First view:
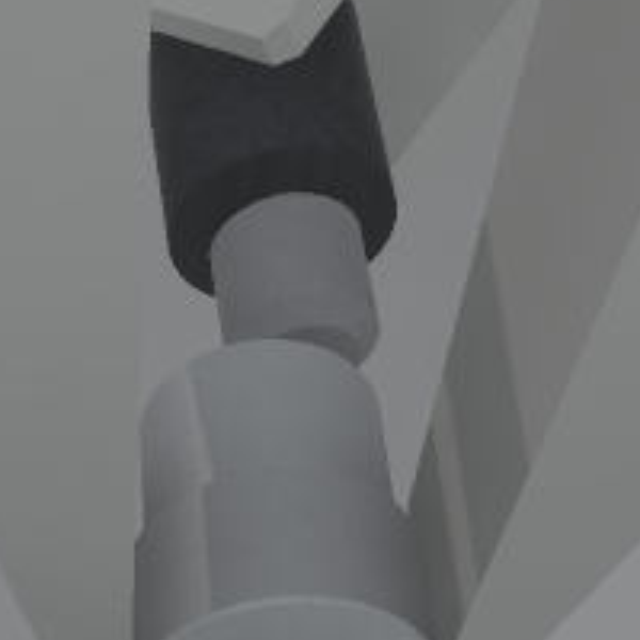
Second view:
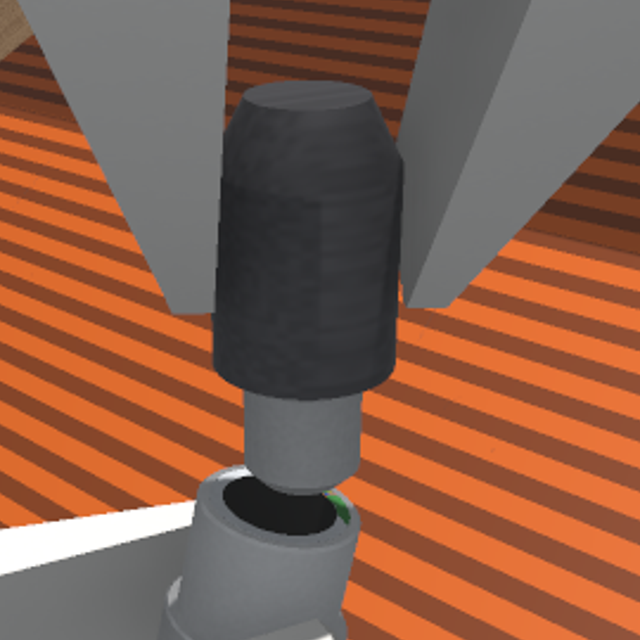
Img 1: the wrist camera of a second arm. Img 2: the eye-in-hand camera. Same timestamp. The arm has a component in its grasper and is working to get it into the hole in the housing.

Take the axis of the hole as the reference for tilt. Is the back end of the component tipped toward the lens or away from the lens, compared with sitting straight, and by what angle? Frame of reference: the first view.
Toward the lens, 10°

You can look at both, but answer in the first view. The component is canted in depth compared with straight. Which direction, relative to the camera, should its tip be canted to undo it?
Toward the camera

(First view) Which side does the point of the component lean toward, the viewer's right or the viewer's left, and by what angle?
The viewer's right, 3°

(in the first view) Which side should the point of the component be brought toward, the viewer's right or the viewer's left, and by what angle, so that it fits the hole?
The viewer's left, 3°

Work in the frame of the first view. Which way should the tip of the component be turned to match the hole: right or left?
Left

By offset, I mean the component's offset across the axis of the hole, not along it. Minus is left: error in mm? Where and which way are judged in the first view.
4.3 mm
